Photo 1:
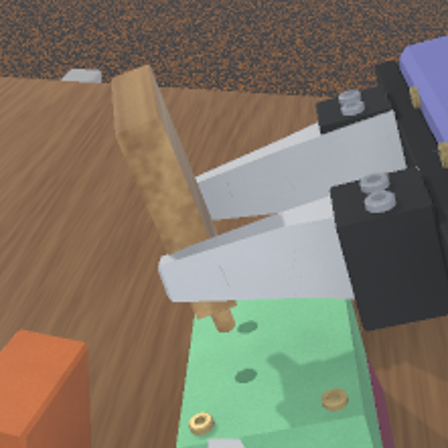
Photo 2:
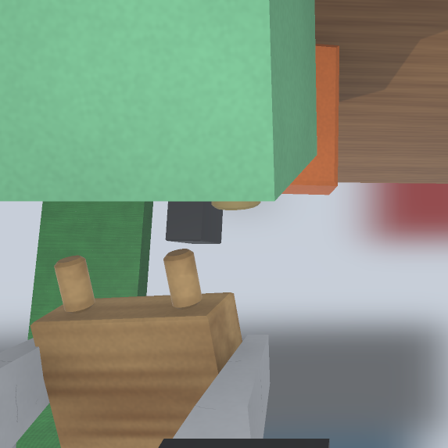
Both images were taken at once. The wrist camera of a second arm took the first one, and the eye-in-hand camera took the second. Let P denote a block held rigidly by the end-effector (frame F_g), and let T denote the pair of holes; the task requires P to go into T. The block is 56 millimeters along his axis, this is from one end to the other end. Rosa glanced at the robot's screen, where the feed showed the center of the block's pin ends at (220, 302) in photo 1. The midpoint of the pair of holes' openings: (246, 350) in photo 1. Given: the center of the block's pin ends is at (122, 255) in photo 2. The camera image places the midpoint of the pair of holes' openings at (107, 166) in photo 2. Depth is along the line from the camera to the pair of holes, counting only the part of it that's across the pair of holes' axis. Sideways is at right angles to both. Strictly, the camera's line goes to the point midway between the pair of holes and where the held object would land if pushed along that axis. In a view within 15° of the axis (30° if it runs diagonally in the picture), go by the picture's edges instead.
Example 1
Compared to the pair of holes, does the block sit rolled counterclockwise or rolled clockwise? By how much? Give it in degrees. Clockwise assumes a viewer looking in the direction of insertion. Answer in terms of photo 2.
counterclockwise, 10°

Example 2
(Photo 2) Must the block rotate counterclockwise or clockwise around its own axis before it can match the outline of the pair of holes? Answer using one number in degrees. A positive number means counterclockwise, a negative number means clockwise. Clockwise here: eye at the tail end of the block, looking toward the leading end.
-10

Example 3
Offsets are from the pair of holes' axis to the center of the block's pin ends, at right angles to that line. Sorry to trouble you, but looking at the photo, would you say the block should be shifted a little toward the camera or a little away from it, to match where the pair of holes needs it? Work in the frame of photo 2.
toward

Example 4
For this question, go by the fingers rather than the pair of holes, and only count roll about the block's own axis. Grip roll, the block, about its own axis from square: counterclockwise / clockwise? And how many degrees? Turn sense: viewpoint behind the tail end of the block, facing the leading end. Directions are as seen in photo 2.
counterclockwise, 10°
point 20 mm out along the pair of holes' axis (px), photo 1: (223, 281)
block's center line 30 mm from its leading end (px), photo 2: (158, 422)
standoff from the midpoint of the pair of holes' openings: 14.8 mm
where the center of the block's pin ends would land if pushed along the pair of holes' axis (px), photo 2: (115, 164)
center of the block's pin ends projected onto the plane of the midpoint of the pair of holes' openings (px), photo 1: (237, 352)

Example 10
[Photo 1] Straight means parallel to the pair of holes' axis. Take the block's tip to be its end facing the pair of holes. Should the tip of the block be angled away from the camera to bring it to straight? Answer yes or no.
no

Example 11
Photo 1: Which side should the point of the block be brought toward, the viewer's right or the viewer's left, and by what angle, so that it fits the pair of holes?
The viewer's left, 3°

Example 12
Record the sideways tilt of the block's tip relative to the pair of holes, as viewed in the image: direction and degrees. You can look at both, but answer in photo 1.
Right, 3°
